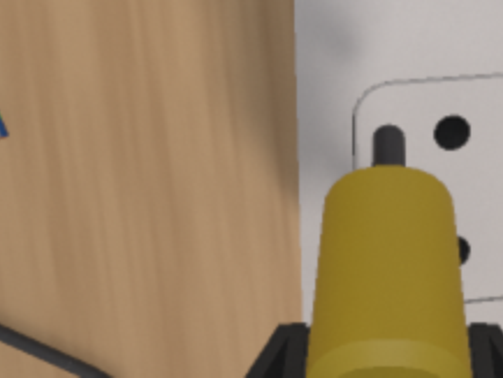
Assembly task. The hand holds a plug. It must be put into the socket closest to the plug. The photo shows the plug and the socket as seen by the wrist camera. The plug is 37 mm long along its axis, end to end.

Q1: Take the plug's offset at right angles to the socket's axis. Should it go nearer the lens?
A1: No

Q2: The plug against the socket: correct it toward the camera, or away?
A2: away

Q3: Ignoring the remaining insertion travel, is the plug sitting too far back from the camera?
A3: No.

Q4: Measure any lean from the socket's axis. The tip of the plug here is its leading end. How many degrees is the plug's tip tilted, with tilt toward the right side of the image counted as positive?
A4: 9°

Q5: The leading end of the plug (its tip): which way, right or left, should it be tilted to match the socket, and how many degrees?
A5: Left, 9°

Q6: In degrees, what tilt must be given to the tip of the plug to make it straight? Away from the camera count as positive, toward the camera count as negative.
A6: +8°

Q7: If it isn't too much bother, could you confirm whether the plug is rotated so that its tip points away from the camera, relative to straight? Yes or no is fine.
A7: No

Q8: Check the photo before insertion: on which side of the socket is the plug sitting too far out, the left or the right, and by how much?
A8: The left, 9 mm

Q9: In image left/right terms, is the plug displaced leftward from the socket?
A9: Yes

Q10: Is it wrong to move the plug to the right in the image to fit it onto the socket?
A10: No
